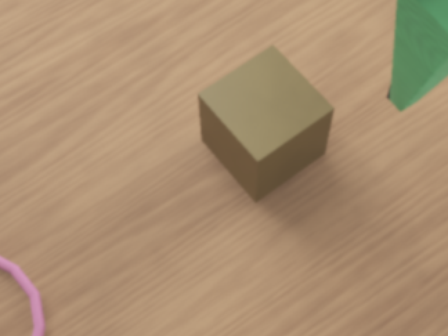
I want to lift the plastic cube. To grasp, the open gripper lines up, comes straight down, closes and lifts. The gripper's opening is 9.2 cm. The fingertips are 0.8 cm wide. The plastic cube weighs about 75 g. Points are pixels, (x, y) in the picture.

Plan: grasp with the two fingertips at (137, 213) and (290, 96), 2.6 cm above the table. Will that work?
No
